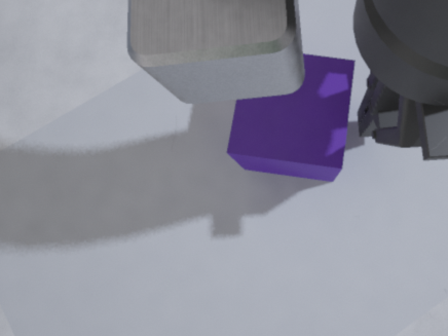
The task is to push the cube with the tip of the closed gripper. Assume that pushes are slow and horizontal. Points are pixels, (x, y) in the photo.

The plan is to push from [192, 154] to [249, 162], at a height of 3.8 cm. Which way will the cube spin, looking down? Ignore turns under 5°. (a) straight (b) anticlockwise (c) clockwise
b
